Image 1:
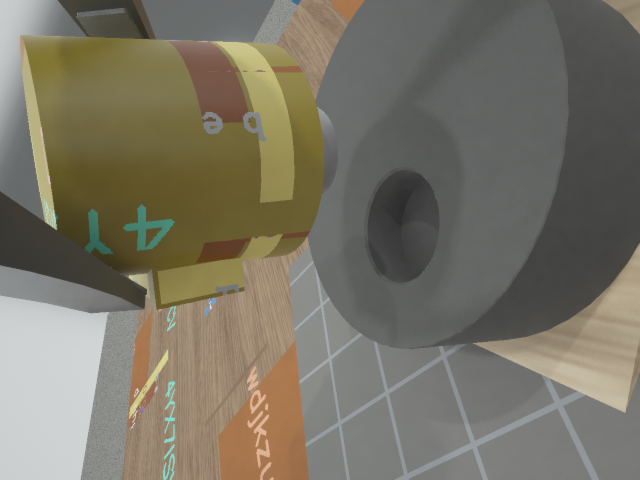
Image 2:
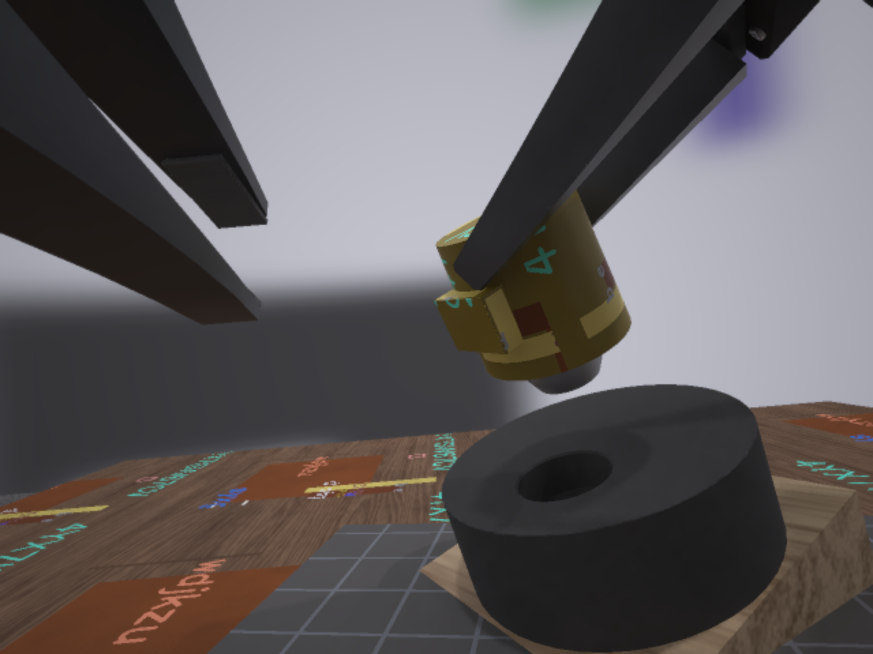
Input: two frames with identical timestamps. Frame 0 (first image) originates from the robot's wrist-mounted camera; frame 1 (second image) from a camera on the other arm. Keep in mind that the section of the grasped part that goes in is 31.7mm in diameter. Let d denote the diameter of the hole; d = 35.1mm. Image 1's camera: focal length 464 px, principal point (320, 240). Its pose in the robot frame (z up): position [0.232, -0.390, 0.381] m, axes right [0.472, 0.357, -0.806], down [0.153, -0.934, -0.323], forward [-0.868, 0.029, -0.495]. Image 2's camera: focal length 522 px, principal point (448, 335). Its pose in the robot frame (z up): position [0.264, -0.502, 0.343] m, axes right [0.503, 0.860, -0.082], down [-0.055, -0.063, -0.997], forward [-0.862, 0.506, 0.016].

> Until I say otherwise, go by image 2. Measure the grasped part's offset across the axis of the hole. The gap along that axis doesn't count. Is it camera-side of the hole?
No.

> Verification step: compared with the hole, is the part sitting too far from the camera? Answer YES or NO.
YES

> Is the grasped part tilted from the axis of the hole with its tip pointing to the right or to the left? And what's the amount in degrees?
Right, 5°

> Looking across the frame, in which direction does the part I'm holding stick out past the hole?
To the right.

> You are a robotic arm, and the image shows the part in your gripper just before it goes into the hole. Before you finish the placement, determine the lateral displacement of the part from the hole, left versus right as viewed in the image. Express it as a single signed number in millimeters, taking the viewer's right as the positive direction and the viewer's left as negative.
+13.1 mm

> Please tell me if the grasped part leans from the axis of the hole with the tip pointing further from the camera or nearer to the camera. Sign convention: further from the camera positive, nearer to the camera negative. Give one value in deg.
10

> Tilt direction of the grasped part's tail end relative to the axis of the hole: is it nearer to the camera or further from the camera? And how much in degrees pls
Nearer, 10°
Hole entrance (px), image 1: (397, 226)
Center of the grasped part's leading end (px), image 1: (312, 152)
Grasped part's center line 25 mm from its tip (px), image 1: (228, 156)
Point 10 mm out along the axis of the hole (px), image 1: (371, 224)
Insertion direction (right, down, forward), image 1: [0.88, 0.04, 0.48]
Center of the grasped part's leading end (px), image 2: (568, 376)
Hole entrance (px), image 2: (563, 474)
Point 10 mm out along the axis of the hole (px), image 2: (555, 449)
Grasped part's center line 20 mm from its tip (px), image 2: (549, 330)
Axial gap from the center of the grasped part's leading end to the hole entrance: 30.7 mm
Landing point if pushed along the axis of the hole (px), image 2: (592, 449)
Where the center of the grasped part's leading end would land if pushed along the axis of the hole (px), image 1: (400, 165)

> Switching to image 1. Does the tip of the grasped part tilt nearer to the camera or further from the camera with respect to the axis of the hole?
Further

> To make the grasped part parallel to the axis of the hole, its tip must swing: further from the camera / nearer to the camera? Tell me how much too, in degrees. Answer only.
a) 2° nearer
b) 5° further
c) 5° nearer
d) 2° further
c
